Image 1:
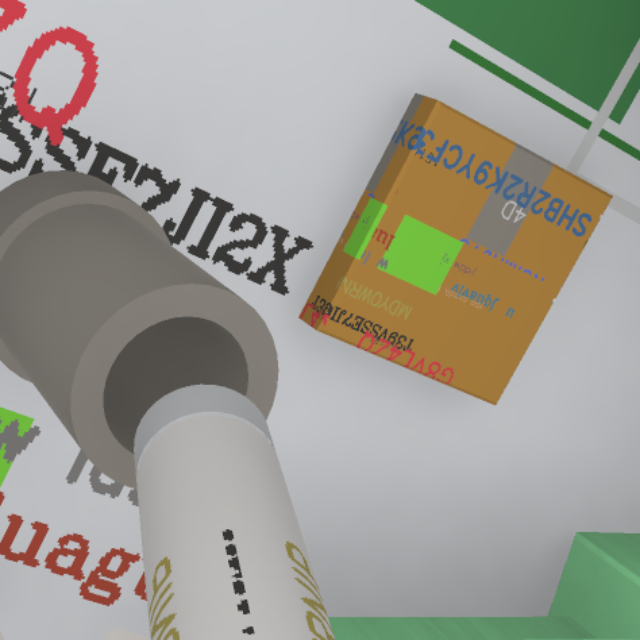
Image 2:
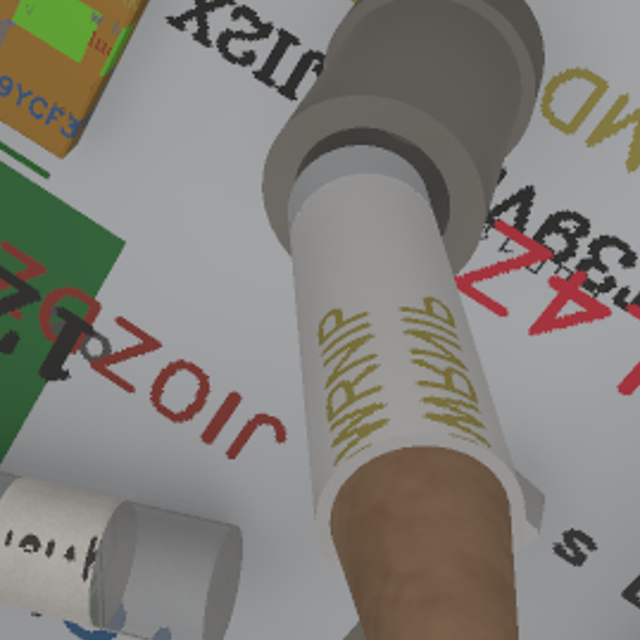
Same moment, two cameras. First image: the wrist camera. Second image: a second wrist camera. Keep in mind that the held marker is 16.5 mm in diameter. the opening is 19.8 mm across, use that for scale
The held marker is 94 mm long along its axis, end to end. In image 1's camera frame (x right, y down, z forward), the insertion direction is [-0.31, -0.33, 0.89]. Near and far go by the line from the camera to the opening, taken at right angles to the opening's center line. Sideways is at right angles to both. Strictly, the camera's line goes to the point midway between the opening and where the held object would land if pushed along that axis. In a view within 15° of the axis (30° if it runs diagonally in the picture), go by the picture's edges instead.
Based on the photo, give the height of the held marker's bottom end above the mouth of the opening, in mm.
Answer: 8 mm
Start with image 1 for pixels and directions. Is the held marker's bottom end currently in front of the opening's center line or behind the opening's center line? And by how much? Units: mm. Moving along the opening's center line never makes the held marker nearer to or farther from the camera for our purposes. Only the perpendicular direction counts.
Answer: Behind, 3 mm
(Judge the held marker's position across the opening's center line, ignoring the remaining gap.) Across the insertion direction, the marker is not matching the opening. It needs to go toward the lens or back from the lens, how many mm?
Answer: Toward the lens, 3 mm.
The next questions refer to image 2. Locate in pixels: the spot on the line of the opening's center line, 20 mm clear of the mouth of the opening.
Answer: (331, 280)
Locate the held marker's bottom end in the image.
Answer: (357, 205)
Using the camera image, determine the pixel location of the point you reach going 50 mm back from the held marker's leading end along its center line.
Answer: (413, 484)
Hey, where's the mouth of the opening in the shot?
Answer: (370, 200)
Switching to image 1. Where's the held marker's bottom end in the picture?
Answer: (201, 443)
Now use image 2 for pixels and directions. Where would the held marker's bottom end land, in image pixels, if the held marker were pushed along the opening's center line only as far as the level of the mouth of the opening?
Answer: (372, 175)
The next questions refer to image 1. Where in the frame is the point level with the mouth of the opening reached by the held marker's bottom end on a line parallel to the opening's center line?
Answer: (175, 415)
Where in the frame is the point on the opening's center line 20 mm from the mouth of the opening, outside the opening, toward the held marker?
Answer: (244, 458)
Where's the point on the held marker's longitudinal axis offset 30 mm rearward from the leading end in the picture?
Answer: (229, 581)
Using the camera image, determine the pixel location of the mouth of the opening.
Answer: (177, 390)
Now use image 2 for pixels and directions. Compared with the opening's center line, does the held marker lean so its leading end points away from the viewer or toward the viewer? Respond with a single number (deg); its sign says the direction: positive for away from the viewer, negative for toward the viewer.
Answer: 7.6
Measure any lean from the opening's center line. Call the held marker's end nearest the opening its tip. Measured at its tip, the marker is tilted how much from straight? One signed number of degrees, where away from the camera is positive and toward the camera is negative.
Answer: +7.6°
